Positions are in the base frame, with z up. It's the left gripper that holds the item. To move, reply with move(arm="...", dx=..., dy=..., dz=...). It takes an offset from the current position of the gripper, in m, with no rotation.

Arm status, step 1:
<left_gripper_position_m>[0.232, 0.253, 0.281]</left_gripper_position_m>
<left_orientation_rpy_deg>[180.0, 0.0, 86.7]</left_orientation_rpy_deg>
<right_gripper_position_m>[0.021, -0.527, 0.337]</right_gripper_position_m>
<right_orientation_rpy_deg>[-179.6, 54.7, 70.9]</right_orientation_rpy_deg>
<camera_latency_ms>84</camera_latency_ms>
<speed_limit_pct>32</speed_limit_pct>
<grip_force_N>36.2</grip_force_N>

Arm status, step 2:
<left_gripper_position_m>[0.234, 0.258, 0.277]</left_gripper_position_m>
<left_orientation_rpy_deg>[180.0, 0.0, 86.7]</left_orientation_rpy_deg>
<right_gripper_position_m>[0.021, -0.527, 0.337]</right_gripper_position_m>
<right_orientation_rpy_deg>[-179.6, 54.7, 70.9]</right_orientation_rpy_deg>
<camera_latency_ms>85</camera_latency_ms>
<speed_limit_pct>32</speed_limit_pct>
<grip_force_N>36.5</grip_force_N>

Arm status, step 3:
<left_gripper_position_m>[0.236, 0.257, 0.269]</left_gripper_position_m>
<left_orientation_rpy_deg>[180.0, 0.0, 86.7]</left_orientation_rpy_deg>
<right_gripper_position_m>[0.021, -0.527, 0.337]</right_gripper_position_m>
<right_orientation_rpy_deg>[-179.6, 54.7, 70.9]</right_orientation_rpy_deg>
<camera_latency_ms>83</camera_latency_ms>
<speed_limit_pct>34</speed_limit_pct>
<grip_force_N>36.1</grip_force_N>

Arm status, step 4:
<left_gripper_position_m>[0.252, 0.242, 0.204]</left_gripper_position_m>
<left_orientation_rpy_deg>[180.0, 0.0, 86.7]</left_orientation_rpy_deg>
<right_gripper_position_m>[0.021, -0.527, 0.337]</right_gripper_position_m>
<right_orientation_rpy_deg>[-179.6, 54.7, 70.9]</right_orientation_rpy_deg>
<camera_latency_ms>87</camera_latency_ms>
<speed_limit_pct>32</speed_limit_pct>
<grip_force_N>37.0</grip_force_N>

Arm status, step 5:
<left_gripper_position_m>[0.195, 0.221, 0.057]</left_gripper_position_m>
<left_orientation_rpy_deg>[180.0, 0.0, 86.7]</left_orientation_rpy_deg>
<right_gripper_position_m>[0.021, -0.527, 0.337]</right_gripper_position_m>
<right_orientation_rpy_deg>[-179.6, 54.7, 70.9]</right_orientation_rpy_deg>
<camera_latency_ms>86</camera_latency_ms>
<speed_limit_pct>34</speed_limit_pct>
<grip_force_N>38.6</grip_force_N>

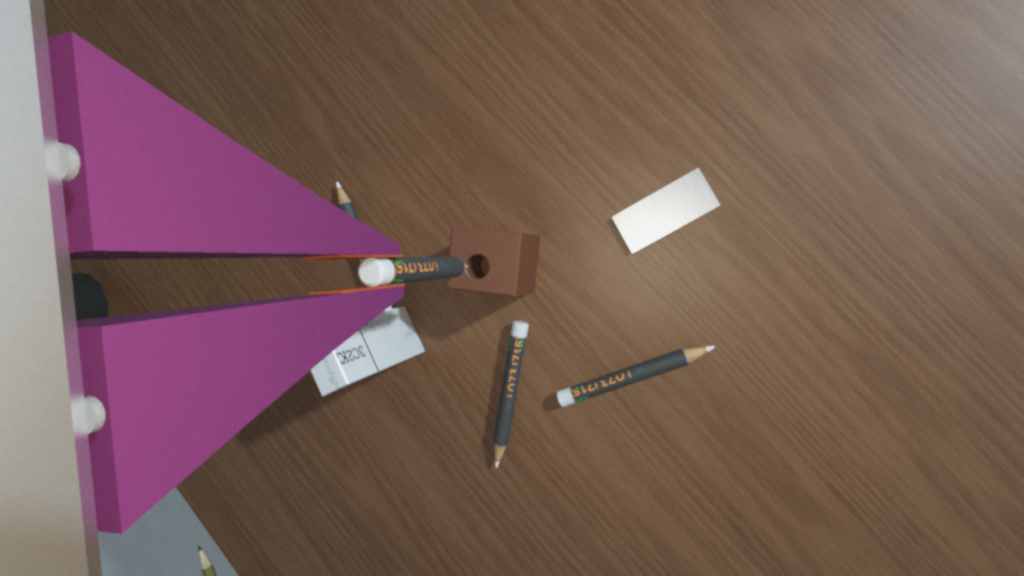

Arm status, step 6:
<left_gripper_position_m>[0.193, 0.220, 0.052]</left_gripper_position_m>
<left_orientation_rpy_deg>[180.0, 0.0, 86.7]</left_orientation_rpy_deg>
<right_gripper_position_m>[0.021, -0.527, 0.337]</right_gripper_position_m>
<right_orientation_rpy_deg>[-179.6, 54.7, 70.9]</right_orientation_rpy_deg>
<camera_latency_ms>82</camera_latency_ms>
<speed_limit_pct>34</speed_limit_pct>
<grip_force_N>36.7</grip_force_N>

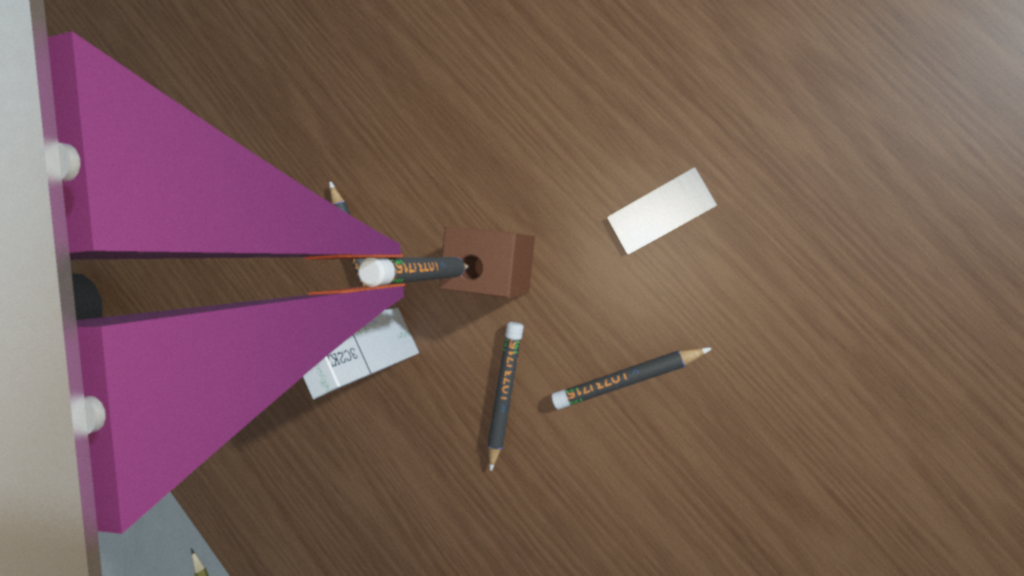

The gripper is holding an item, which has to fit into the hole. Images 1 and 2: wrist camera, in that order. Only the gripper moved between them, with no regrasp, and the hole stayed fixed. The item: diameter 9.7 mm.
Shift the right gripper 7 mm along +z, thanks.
move(arm="right", dx=0.000, dy=0.000, dz=0.007)
